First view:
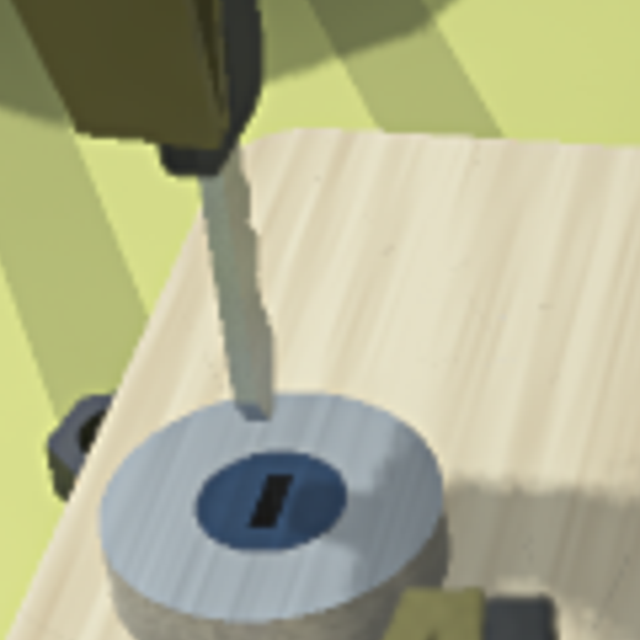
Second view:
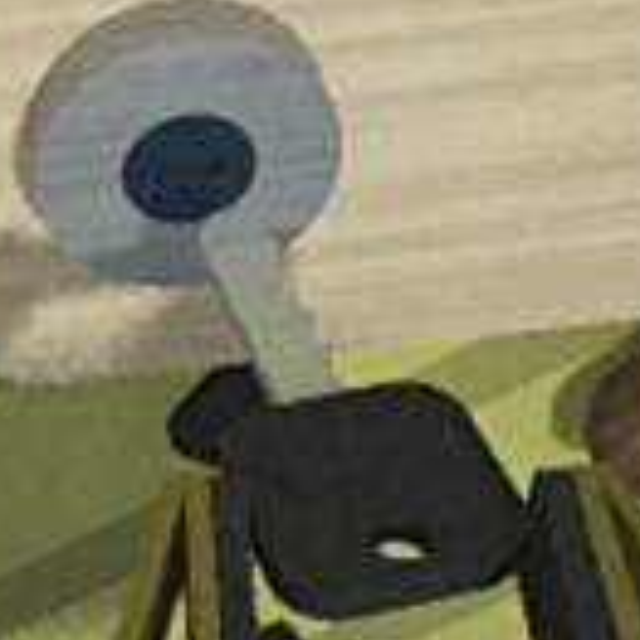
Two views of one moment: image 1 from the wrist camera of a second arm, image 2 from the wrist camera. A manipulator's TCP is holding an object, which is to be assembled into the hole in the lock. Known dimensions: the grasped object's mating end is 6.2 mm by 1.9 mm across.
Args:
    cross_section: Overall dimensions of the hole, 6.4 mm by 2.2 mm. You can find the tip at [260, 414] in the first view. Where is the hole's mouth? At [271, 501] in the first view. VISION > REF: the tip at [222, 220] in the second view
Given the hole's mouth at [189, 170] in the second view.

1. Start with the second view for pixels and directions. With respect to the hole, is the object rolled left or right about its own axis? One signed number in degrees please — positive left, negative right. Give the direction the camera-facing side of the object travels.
0.0
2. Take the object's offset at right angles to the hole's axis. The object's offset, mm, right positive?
2 mm
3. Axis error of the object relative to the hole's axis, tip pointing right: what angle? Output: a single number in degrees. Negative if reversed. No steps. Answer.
-7.6
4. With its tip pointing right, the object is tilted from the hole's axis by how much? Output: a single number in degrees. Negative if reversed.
-7.6
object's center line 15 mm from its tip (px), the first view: [235, 248]
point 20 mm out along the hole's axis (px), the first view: [241, 303]
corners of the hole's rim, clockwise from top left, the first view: [268, 473], [294, 475], [274, 529], [248, 527]
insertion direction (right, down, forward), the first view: [0.03, 0.78, 0.62]
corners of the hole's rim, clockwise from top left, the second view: [152, 164], [225, 156], [224, 176], [153, 183]
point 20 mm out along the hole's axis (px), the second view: [232, 323]
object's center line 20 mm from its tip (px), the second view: [304, 372]
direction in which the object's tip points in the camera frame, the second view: [-0.25, -0.63, 0.74]
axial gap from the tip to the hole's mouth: 8 mm
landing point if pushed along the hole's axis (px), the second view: [206, 165]
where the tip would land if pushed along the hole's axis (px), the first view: [272, 488]
